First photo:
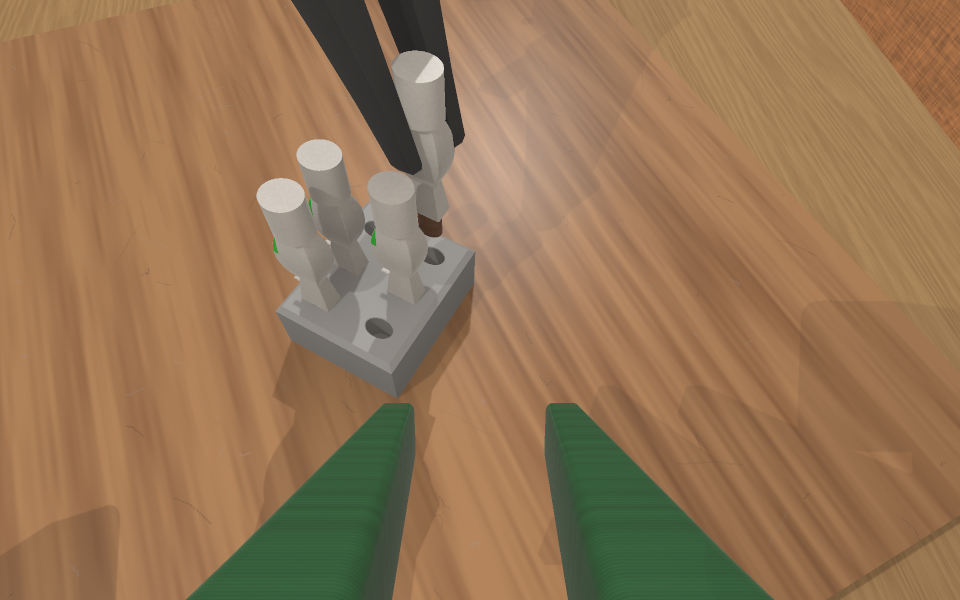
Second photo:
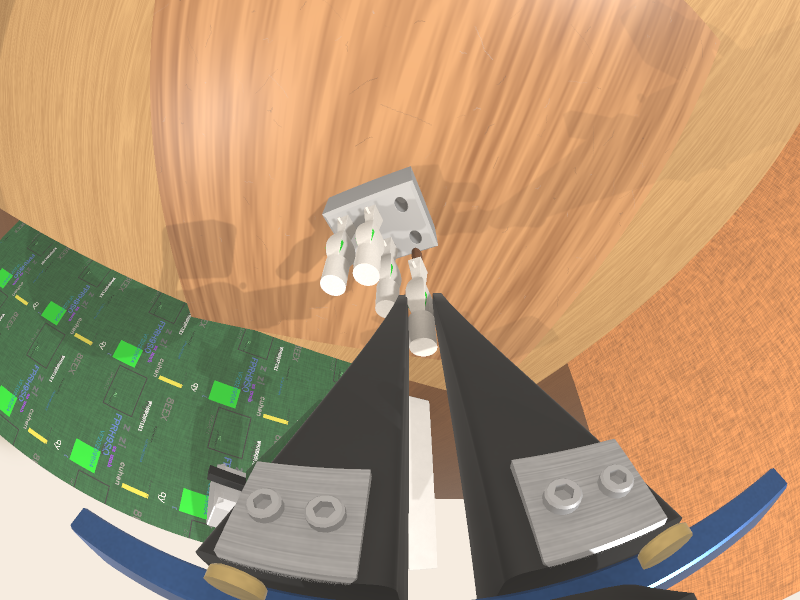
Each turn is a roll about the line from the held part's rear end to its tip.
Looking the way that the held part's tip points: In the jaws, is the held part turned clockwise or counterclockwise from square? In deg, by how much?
counterclockwise, 17 degrees
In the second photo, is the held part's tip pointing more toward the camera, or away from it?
away
